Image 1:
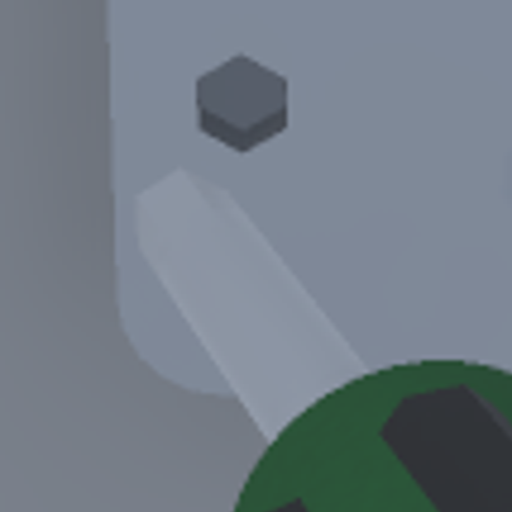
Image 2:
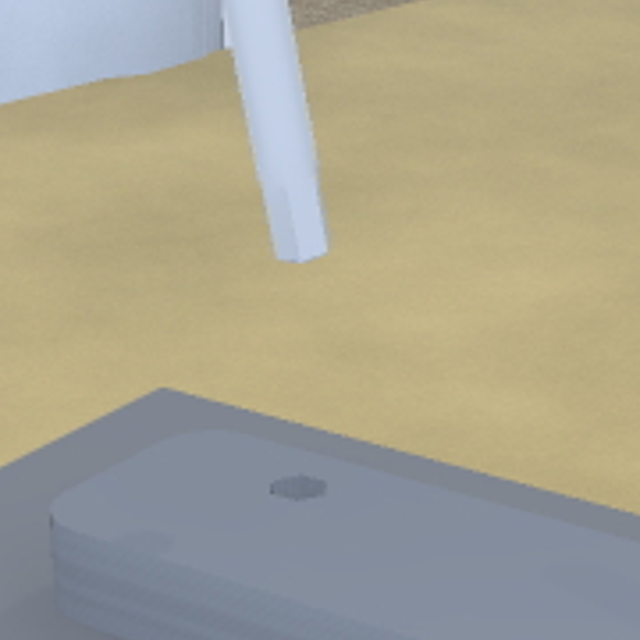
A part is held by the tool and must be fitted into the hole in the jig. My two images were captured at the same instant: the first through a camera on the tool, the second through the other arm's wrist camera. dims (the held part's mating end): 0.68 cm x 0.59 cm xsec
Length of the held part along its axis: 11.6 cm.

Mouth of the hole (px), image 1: (241, 103)
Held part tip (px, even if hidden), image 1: (181, 216)
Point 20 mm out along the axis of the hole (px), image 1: (239, 163)
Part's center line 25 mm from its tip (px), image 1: (264, 331)
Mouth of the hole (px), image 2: (299, 487)
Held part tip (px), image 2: (303, 251)
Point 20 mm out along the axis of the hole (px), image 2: (298, 327)
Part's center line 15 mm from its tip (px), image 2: (280, 131)
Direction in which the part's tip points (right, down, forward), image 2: [0.17, 0.79, 0.58]
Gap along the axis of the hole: 28 mm
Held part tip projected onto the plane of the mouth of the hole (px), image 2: (305, 473)
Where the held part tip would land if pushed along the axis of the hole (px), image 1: (189, 128)

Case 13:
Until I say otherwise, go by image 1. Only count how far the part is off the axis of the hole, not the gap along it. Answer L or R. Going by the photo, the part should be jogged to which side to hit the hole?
R

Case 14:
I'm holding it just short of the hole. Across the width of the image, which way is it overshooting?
To the left.

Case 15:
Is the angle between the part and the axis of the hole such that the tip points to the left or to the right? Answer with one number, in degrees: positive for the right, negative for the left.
-12.4

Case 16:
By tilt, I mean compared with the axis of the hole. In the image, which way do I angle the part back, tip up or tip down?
Tip down

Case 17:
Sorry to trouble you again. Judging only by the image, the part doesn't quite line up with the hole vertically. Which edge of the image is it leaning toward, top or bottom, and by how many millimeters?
Bottom, 2 mm

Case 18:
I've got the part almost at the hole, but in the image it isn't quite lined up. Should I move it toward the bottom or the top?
top

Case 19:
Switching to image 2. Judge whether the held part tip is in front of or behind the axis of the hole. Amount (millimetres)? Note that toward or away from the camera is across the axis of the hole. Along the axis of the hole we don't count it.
4 mm behind

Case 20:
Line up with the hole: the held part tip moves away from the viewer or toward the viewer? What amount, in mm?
4 mm toward

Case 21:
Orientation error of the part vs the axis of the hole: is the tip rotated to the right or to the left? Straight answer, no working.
Right

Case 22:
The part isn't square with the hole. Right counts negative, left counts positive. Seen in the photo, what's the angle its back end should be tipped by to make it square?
-9.5°
